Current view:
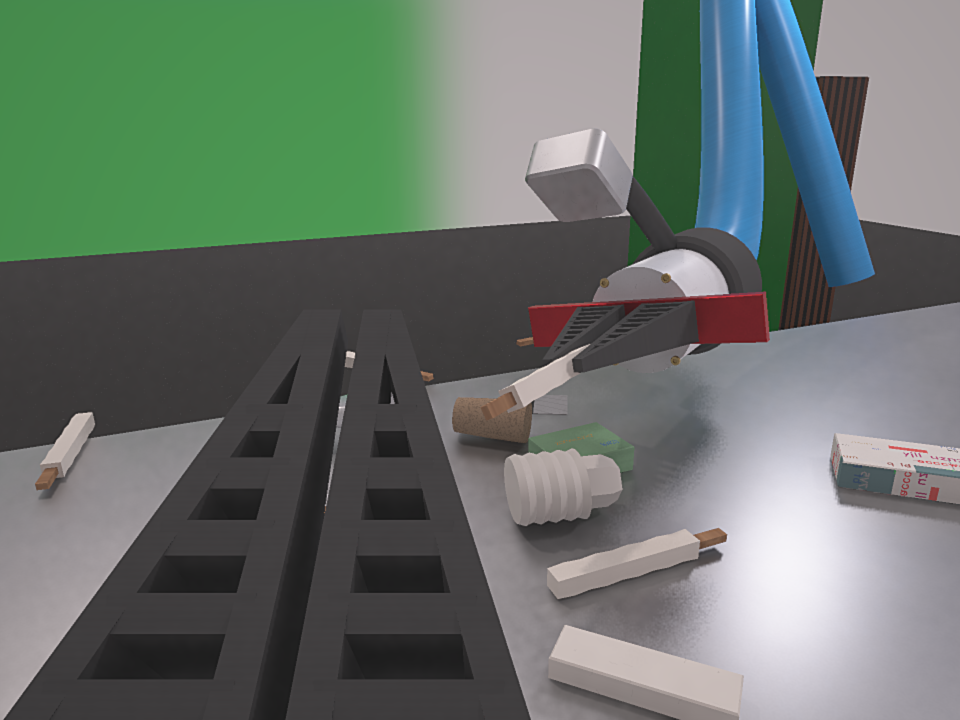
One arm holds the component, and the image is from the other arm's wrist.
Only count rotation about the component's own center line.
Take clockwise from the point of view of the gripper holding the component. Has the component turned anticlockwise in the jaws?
no
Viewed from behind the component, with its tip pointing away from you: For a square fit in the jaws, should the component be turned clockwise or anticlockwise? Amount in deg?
19 degrees anticlockwise
